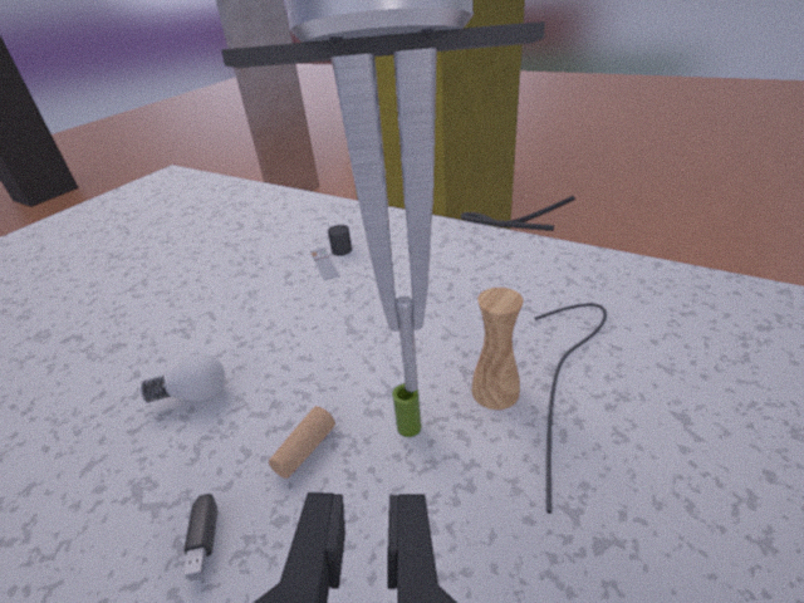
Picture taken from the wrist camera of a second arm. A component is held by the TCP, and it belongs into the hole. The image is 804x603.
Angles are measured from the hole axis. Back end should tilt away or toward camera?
away
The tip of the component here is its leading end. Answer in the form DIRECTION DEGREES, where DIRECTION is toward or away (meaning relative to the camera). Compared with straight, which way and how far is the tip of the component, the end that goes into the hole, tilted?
away 10
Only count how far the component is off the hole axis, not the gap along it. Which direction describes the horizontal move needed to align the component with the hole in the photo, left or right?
Left
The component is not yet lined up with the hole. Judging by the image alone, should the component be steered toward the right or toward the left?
Toward the left
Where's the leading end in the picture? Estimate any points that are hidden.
(411, 386)
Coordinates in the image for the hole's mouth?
(405, 392)
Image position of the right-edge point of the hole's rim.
(413, 392)
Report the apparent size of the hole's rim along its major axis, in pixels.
17 px
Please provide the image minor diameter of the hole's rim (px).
13 px
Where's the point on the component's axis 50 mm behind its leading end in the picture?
(406, 332)
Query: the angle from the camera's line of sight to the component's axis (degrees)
34 deg
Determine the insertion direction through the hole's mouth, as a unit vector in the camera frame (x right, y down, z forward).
[0.08, 0.80, 0.59]
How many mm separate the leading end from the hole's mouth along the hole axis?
5 mm
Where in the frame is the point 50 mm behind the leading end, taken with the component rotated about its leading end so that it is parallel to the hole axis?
(405, 321)
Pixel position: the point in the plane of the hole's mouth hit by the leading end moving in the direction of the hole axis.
(412, 392)
